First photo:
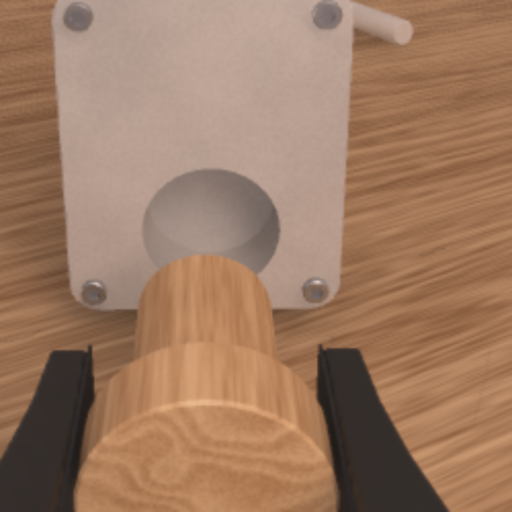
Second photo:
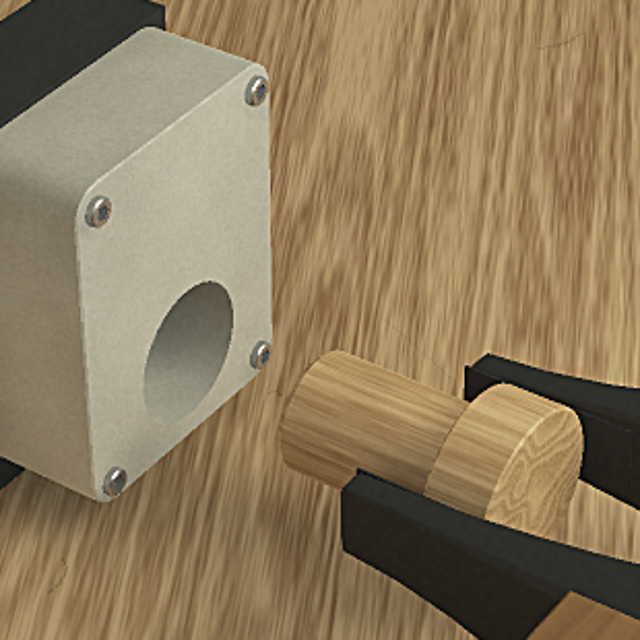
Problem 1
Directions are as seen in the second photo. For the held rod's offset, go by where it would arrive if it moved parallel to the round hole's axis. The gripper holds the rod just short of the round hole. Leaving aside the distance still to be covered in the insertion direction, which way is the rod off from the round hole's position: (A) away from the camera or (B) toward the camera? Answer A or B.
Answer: B

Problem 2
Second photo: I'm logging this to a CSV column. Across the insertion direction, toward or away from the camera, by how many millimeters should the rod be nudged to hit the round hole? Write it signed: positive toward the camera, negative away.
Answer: -1.5

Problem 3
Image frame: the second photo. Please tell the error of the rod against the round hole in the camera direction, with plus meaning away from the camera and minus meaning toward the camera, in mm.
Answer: -1.5 mm

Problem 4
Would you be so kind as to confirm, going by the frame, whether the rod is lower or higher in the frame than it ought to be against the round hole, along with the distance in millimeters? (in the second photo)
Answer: Lower, 0.7 mm

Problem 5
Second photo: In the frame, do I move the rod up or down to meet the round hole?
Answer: up
